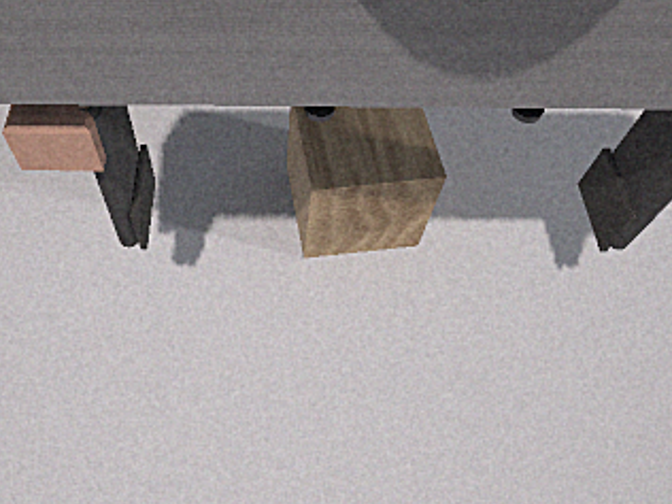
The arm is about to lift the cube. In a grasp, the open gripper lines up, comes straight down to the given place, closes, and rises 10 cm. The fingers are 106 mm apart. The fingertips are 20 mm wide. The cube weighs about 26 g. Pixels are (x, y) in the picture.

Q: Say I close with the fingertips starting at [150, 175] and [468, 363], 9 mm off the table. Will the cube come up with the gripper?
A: No.
